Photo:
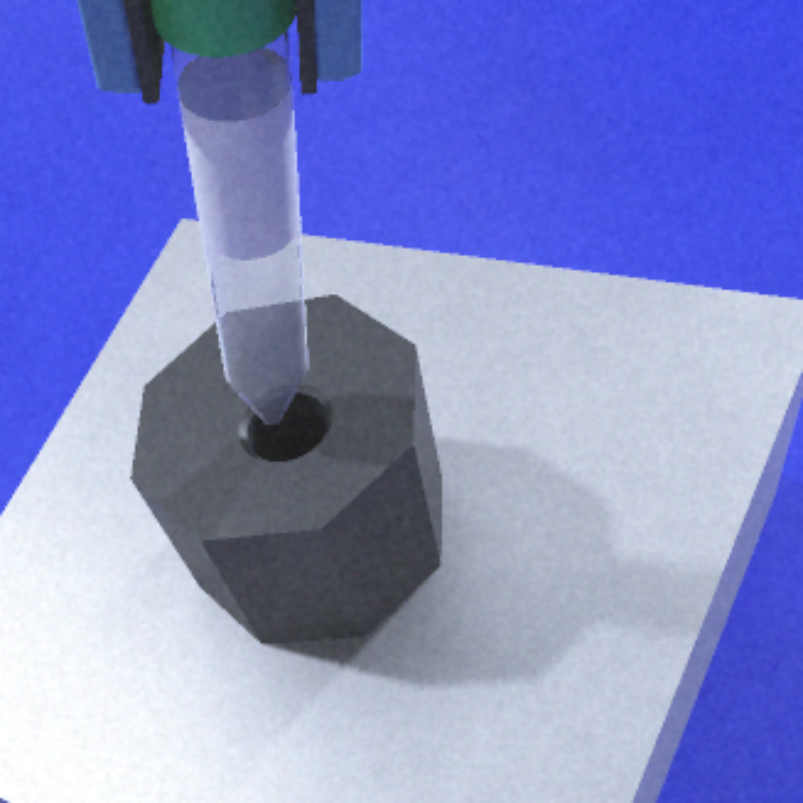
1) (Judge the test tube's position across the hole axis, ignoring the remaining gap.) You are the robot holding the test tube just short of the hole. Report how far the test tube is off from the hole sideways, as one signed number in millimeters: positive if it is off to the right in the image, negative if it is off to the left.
-2 mm

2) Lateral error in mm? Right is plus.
-2 mm

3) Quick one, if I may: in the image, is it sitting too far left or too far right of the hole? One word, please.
left

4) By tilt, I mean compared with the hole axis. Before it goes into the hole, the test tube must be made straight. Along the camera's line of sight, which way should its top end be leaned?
Away from the camera

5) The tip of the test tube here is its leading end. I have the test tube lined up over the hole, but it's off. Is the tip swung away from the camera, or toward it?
Away from the camera.

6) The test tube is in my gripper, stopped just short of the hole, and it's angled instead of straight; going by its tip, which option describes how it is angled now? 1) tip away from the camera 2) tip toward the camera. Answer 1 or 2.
1

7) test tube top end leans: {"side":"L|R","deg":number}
{"side":"R","deg":10.6}

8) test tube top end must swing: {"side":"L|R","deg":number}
{"side":"L","deg":10.6}

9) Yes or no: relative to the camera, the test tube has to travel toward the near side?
Yes

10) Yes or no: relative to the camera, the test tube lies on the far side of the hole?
Yes
